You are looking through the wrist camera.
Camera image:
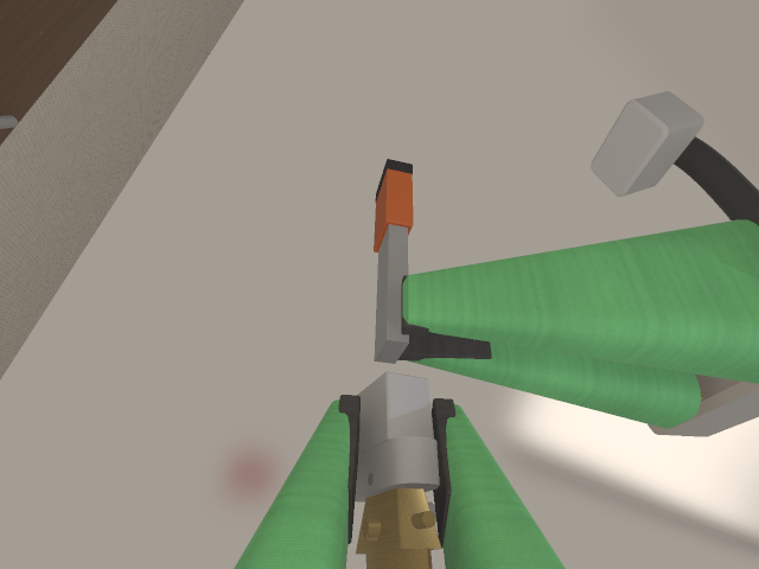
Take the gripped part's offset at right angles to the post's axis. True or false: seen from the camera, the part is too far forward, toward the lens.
False

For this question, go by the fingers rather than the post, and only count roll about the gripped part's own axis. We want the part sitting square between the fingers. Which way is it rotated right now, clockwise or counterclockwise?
Right now it's rotated clockwise, by 25°.

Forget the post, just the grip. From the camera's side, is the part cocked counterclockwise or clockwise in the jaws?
clockwise

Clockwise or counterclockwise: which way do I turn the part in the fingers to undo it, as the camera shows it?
counterclockwise

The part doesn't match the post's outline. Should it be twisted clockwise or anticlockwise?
anticlockwise

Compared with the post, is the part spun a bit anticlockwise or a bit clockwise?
clockwise

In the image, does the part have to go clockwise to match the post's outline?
No.

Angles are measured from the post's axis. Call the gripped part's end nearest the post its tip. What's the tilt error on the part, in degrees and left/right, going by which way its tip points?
3° left
